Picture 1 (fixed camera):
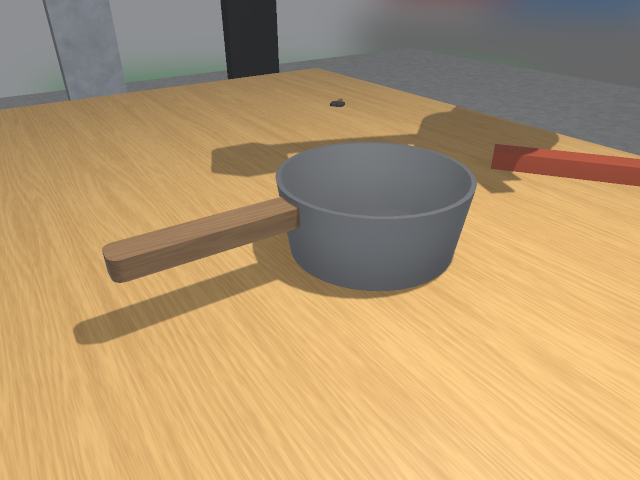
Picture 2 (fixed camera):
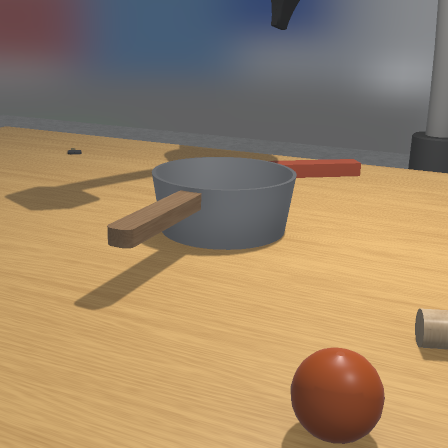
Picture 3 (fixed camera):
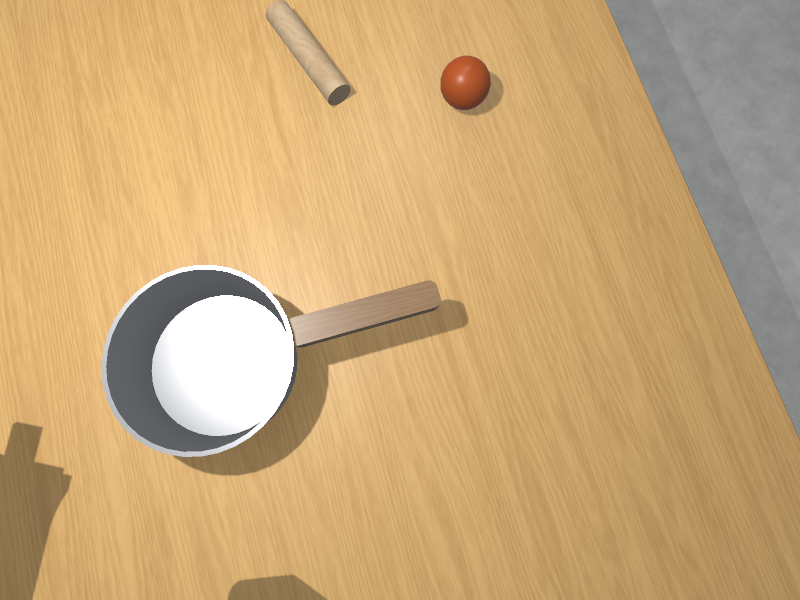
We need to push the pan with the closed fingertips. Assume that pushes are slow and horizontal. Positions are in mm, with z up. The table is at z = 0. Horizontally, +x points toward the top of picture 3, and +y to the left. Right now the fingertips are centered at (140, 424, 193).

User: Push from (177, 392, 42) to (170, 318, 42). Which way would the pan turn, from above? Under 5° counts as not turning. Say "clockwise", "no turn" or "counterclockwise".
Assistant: no turn
